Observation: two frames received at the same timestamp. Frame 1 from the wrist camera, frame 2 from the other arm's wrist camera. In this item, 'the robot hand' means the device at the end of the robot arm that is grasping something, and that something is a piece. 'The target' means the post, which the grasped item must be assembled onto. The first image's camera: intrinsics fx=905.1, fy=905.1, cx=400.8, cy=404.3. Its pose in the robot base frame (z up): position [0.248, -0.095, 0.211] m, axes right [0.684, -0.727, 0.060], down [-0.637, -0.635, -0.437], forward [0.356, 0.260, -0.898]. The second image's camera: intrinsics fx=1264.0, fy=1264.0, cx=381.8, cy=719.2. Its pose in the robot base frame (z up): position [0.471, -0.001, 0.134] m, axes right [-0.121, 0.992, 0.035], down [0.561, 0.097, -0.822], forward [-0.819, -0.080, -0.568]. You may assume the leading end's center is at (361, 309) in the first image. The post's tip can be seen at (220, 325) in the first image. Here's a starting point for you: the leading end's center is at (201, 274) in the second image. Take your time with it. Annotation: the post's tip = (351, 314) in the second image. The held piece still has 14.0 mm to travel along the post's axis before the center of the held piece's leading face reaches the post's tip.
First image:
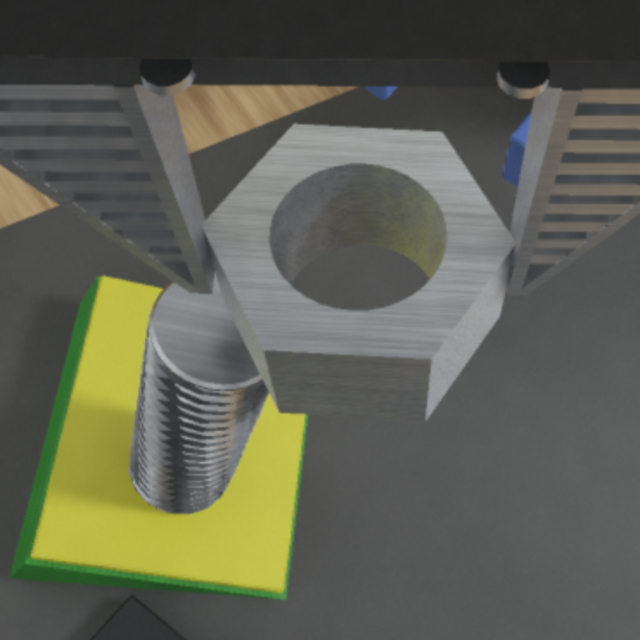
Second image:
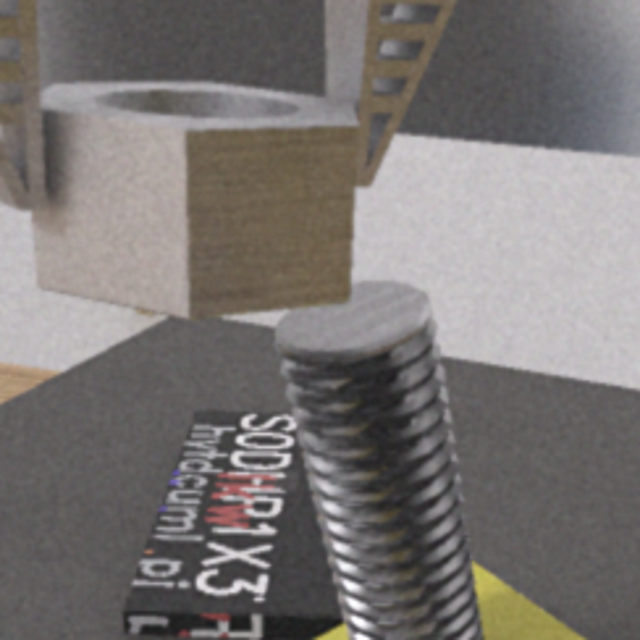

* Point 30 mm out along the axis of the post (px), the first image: (248, 223)
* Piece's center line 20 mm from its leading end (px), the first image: (358, 235)
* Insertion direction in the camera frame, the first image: [-0.30, 0.40, 0.86]
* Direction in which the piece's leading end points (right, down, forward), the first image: [-0.02, 0.42, 0.91]
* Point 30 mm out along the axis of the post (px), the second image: (307, 93)
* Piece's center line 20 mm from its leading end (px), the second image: (198, 106)
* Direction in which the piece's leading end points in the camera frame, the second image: [-0.06, 0.84, 0.54]
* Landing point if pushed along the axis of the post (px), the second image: (228, 371)
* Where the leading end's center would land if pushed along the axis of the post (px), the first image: (340, 349)
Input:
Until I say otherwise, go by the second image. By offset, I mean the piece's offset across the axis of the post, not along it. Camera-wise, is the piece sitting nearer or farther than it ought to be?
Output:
nearer
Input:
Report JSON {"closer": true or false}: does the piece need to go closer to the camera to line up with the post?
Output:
{"closer": false}
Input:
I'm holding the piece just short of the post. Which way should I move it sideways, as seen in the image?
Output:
Right.
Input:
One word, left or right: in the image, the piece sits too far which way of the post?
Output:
left
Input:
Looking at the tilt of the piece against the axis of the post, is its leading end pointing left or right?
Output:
Left
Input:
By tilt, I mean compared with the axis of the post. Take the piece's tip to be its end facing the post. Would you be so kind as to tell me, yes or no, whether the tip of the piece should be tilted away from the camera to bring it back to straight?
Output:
Yes
